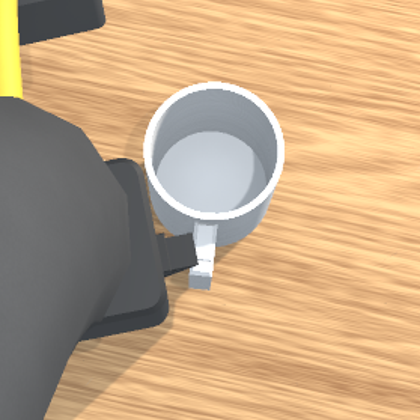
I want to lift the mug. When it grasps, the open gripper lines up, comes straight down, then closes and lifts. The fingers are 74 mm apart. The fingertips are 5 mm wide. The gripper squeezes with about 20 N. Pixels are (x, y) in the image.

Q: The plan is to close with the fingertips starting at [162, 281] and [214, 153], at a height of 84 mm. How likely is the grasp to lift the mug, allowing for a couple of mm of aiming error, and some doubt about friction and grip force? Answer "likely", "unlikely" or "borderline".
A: likely
